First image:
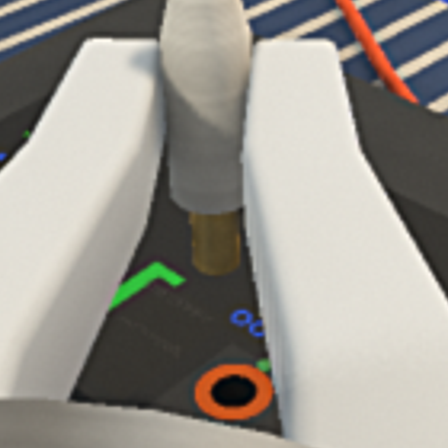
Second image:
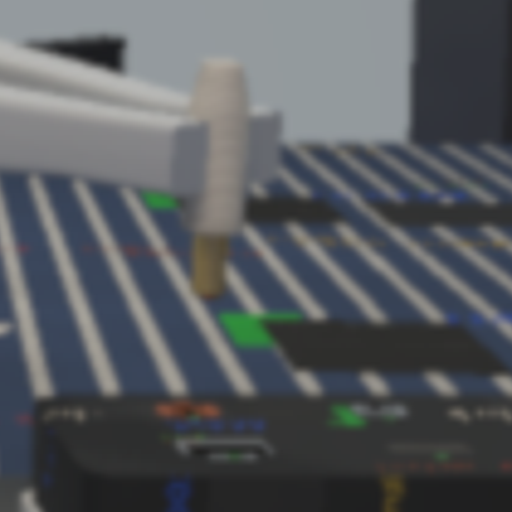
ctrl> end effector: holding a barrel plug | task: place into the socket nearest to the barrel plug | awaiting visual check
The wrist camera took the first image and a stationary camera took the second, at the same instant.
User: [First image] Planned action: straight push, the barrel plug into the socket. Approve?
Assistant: Not yet. Swing the barrel plug's top 3° toward the camera, pivoting on its tip. Move the barrel plug 1 mm right and 3 mm toward the camera. Then guide it straight in.

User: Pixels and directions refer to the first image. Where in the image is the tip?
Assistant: [217, 266]

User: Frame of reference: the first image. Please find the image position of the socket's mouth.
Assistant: [233, 391]

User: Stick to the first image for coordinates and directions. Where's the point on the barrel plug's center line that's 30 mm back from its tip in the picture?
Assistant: [205, 41]

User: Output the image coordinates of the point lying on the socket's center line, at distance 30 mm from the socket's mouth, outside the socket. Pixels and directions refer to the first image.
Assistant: [218, 206]

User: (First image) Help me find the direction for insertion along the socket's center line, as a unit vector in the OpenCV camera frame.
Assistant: [0.02, 0.89, 0.45]

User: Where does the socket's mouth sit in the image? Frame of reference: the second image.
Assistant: [187, 410]

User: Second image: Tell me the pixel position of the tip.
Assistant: [207, 296]

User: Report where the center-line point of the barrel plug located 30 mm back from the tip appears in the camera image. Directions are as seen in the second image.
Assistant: [219, 111]

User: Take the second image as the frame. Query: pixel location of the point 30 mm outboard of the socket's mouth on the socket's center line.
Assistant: [192, 226]

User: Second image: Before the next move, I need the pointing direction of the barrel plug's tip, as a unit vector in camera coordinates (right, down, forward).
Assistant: [-0.03, 0.98, 0.17]

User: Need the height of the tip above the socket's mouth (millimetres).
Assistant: 19 mm

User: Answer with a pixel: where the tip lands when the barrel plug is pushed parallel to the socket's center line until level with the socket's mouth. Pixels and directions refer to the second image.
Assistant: [204, 412]

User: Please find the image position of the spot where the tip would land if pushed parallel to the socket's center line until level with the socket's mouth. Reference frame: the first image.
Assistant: [227, 376]
